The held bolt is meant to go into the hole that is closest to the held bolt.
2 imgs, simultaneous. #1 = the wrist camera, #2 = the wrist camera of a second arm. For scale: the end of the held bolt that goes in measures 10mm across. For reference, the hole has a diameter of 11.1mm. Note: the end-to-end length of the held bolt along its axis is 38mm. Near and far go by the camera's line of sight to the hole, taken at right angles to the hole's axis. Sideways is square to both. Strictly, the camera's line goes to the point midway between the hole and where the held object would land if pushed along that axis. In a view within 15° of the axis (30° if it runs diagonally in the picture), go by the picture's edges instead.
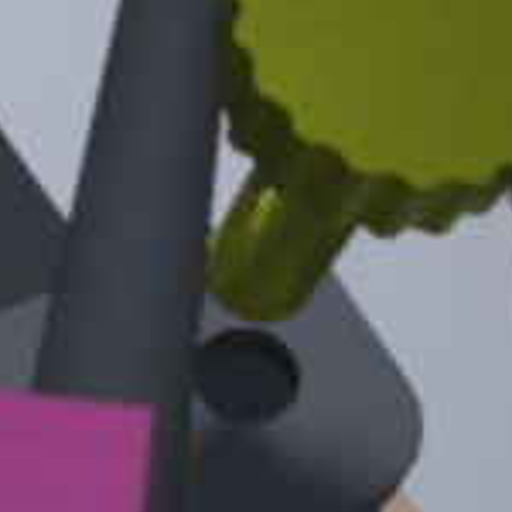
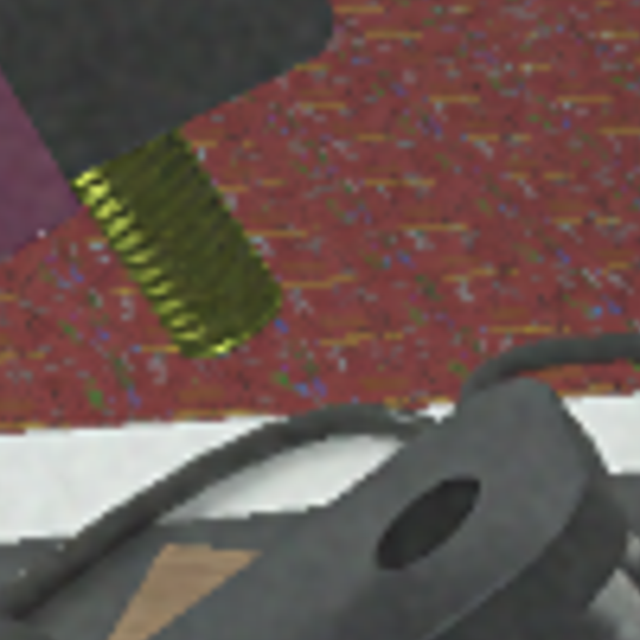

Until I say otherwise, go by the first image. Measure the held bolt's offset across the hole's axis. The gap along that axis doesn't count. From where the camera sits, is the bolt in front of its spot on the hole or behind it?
in front
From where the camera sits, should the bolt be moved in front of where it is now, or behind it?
behind
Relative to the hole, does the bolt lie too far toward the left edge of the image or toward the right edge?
It lies too far toward the left edge.
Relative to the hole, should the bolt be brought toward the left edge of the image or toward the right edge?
It should be brought toward the right edge.
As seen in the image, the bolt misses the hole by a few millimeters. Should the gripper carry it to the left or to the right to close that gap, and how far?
To the right, 1 mm
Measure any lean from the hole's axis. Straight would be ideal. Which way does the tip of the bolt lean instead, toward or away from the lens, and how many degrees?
Toward the lens, 2°
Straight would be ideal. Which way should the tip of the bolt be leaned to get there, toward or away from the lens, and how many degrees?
Away from the lens, 2°
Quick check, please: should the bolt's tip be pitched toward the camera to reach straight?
No
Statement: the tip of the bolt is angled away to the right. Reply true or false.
false
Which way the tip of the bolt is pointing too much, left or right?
It points too much to the left.
